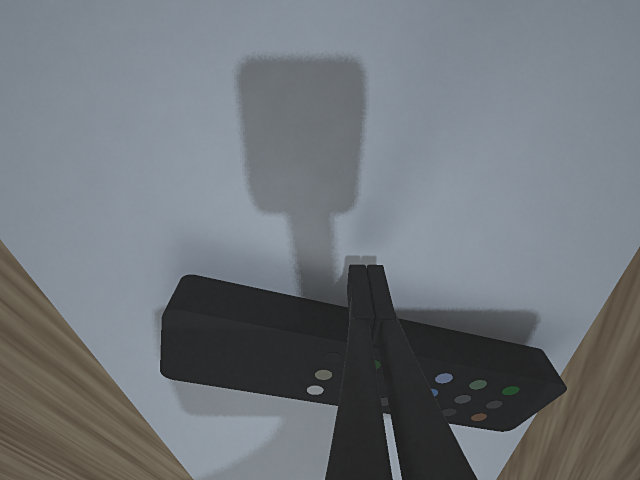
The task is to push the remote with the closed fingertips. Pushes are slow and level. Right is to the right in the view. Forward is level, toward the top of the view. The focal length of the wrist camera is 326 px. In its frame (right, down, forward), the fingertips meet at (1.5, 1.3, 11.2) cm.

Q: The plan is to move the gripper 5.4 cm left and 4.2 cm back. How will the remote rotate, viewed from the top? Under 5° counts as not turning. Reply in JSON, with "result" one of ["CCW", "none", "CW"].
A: {"result": "CCW"}

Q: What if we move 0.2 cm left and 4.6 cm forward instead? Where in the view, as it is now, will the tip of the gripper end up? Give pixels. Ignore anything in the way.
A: (370, 146)
